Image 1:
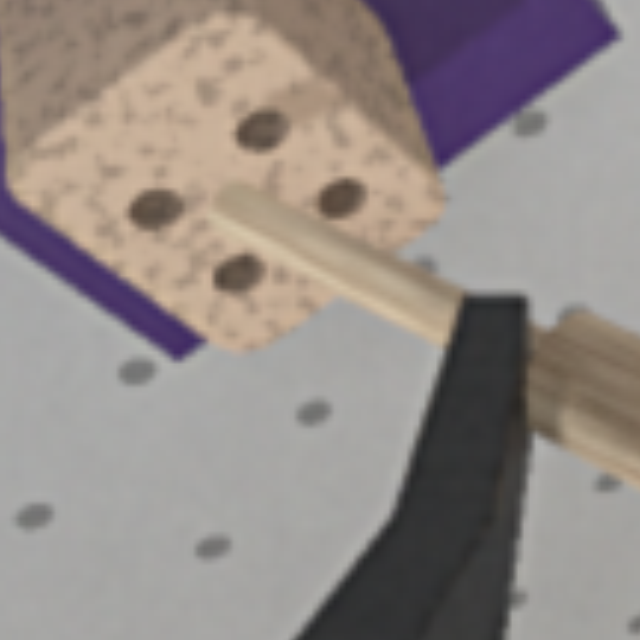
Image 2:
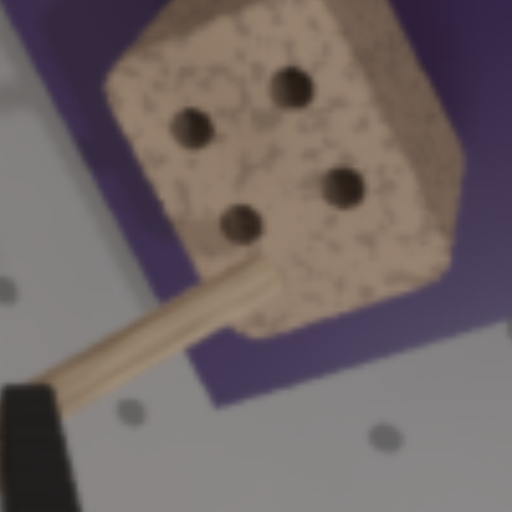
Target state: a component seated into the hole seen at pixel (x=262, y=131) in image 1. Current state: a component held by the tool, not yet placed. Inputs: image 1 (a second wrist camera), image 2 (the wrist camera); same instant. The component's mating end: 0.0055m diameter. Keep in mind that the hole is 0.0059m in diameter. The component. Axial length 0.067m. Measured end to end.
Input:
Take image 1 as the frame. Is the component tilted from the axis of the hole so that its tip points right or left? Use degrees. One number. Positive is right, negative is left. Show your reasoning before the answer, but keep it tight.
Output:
Tip at (230, 206)
50 mm back along its center line: (603, 392)
If it were straight, that would be at (323, 618)
The difference has a component of 329.3 px right
At about 12.41 px/mm, that's 329.3 / 12.41 = 26.5 mm
Its back end leans asin(26.5 / 50) = 32° that way, so its tip points left
Final answer: -32
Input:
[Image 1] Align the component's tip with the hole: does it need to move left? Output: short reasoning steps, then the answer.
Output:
Tip at (230, 206), hole at (262, 131)
Gap along the axis ≈ 11.4 mm
Pushed straight in, it lands at (214, 136)
Its miss has a component of 48.1 px left
Scale that way ≈ 9.76 px/mm
Offset = 48.1 / 9.76 = 4.9 mm
Final answer: no
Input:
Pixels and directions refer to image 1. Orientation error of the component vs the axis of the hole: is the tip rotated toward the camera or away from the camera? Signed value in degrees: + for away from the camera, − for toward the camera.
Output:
7
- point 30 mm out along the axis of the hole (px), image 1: (314, 328)
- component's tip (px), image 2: (264, 274)
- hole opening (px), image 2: (241, 224)
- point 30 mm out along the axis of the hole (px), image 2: (191, 331)
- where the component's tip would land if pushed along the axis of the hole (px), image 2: (279, 236)
